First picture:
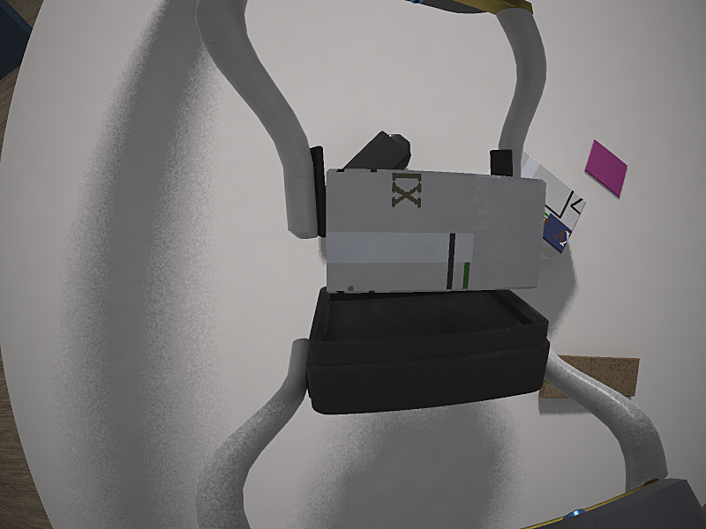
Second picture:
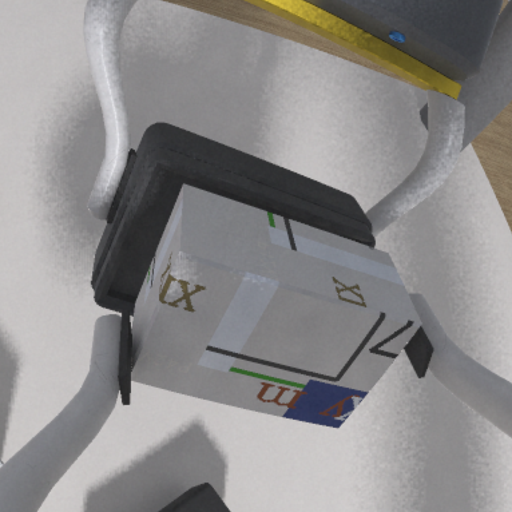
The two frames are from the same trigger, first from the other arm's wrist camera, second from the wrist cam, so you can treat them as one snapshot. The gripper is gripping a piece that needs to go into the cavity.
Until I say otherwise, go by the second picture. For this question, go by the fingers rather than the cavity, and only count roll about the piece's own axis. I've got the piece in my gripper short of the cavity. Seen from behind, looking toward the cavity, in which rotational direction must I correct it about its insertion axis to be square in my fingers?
Counter-clockwise
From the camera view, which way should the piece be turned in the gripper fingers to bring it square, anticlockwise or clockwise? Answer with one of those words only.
anticlockwise
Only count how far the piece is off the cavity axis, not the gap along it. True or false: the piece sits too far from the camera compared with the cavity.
False
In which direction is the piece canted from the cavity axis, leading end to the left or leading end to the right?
Right
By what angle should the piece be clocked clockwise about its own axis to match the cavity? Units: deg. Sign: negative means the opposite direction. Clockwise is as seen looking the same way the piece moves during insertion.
3
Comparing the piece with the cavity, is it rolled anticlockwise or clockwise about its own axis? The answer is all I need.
Anticlockwise
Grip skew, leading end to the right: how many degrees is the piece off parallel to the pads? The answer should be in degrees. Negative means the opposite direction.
4
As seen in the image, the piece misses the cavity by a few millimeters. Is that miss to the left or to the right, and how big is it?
To the right, 7 mm
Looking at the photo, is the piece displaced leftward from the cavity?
No
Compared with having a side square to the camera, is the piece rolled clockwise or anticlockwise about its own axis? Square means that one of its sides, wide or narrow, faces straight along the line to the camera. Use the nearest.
Clockwise
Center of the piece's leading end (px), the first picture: (422, 274)
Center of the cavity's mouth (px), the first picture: (421, 303)
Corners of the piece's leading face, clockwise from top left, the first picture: (329, 262), (482, 261), (533, 288), (329, 293)
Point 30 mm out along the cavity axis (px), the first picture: (420, 215)
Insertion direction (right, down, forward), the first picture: [0.06, 0.97, 0.25]
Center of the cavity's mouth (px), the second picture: (235, 273)
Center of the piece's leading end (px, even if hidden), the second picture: (261, 277)
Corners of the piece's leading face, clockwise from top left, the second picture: (185, 185), (383, 252), (320, 349), (139, 299)
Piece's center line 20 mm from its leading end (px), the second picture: (268, 327)
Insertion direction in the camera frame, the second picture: [-0.04, -0.50, 0.87]
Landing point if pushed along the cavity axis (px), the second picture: (253, 250)
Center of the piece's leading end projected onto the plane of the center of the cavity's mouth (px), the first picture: (422, 313)
